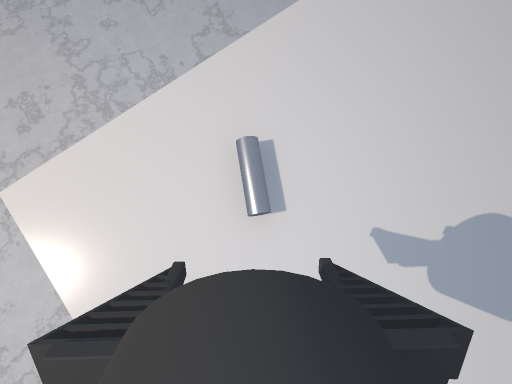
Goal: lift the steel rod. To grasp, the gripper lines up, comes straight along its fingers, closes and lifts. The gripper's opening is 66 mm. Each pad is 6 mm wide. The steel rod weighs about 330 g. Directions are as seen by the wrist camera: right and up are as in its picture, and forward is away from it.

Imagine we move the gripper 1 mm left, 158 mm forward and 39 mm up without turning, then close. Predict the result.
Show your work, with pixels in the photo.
Open fingertips: (223, 191) and (283, 189)
Their height above the table: 9 mm
Way in: clear.
The fingers overlap it by 20 mm from their tips.
Width at the pads: 25 mm
Once gripped, the pads press on it about 5° from head-on.
Weight: about 330 g
Center of mass: (253, 176)
The pads can hold that.
Answer: It's held firmly, and lifts cleanly.

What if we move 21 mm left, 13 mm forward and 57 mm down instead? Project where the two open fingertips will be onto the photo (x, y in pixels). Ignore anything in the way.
(153, 364) and (273, 361)

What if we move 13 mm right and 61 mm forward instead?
(226, 243) and (317, 241)

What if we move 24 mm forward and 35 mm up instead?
(196, 197) and (308, 195)

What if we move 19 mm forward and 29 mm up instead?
(194, 206) and (310, 204)
